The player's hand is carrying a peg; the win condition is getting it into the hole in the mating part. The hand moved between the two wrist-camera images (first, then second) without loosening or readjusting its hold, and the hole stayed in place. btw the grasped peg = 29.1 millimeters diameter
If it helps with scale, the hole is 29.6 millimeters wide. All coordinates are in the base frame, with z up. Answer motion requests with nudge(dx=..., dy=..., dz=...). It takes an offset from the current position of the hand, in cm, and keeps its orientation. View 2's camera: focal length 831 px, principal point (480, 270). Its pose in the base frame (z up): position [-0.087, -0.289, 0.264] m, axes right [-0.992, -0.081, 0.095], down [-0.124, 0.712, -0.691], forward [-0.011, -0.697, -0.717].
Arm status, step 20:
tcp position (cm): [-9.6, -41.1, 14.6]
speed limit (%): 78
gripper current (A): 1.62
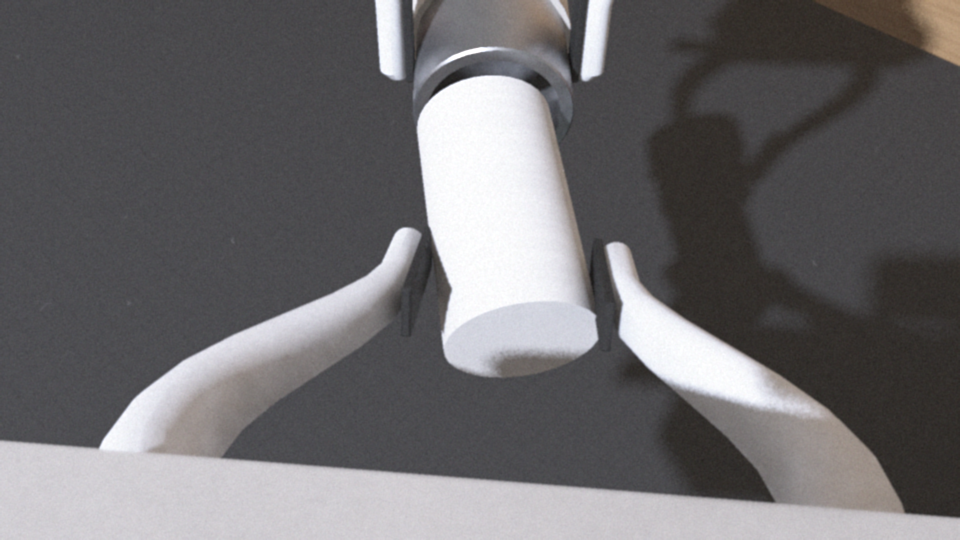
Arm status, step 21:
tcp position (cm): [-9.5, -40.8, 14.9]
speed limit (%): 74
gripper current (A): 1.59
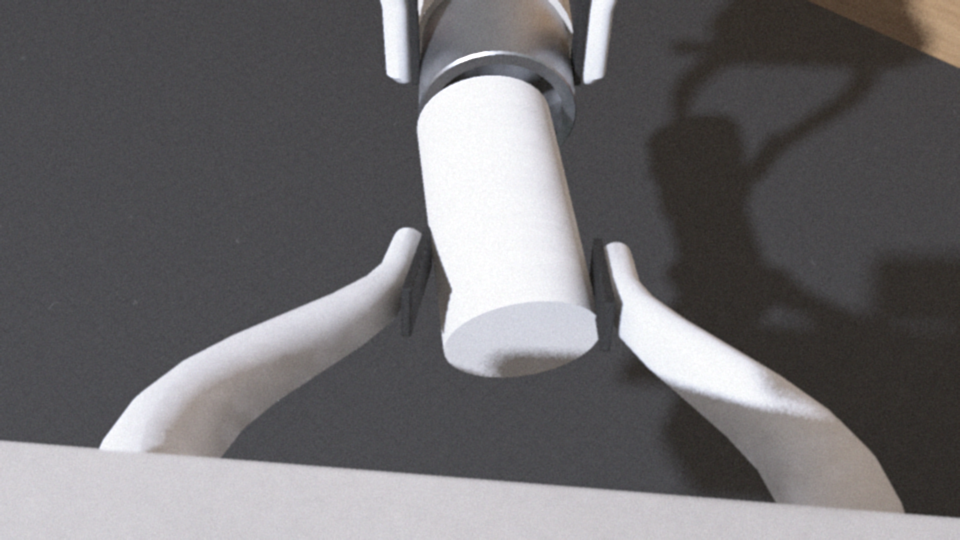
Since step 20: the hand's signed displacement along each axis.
[0.1, 0.3, 0.3]
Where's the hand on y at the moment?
-40.8
